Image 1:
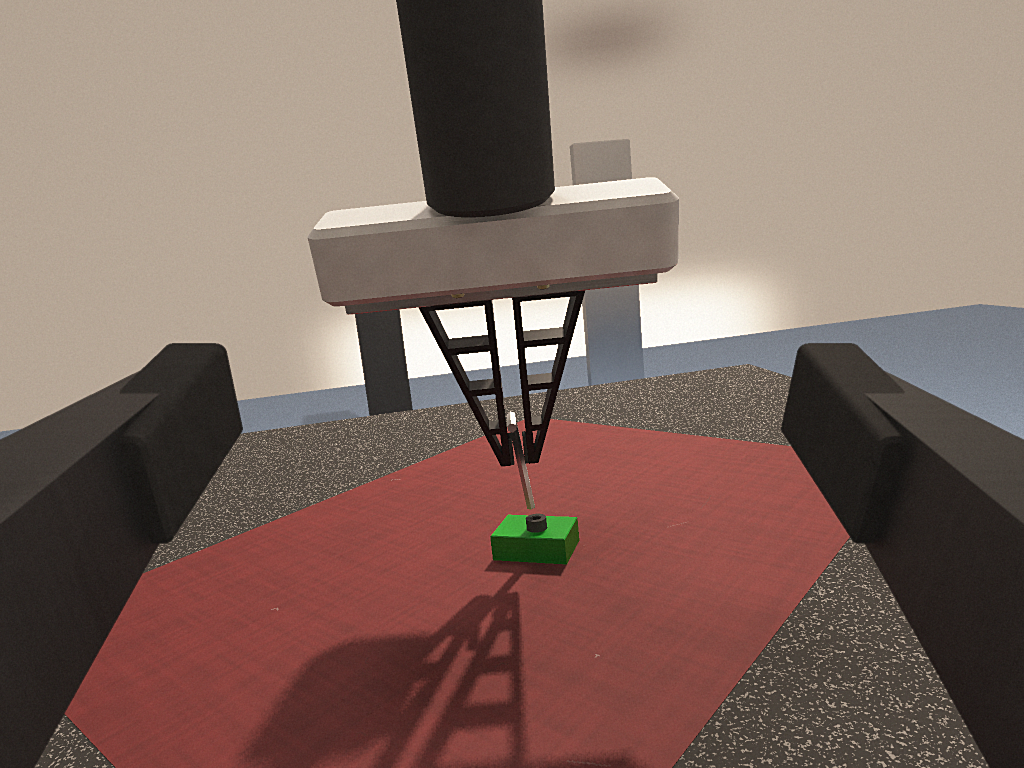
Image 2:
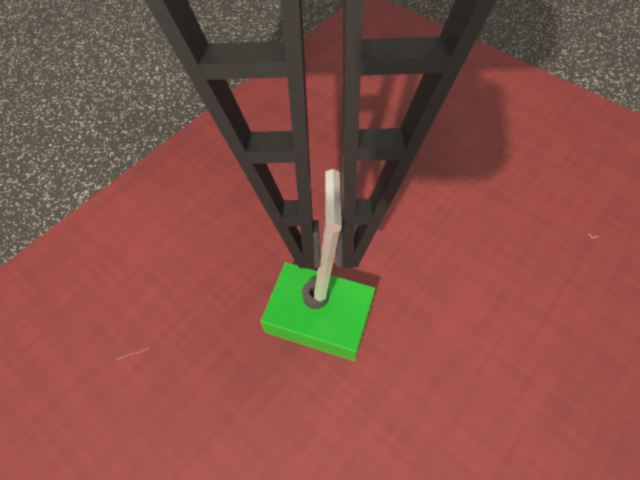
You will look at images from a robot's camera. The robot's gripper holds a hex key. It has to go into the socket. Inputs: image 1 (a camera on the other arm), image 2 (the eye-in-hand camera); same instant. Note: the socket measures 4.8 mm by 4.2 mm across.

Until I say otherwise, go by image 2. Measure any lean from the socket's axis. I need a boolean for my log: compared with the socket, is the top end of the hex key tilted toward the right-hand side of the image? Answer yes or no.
yes
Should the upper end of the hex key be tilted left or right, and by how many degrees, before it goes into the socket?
Left, 6 degrees
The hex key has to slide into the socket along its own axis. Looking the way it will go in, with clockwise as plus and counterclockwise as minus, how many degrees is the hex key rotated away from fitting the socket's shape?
-19°
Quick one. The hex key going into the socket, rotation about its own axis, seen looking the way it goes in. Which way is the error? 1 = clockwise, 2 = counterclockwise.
2
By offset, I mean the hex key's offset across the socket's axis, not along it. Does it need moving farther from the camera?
Yes.
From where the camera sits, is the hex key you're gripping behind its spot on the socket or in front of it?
In front
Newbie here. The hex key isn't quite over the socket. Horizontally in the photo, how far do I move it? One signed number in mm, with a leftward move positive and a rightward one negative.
+1.5 mm
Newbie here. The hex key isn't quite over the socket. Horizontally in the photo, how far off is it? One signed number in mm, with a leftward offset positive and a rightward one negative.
-1.5 mm
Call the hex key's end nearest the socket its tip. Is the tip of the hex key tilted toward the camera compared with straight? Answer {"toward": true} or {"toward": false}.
{"toward": true}
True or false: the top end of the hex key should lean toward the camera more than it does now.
True
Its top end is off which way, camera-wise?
Away from the camera.
